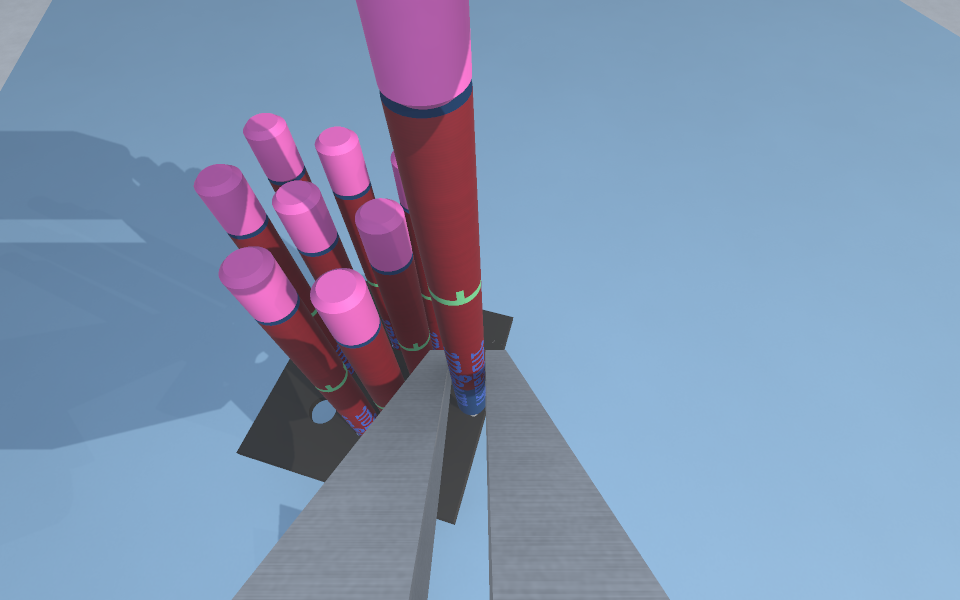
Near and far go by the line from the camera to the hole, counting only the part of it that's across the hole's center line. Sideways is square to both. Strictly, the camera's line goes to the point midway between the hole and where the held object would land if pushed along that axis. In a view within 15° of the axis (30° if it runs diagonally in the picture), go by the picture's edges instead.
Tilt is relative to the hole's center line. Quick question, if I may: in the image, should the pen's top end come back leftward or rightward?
It should come back 2.6° rightward.
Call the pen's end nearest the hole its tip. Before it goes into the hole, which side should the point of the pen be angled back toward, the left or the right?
It should be angled back toward the left.
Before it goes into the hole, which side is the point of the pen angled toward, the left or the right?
It's angled toward the right.
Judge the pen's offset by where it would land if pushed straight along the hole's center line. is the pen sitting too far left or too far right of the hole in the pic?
too far right
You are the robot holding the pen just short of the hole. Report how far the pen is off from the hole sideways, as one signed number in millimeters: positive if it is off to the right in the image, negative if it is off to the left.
+35 mm
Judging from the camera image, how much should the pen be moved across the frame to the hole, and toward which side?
35 mm toward the left
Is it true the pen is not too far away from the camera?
Yes
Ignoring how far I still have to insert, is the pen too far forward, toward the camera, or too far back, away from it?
It's too far forward.
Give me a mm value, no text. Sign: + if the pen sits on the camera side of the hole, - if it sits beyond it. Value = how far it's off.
24
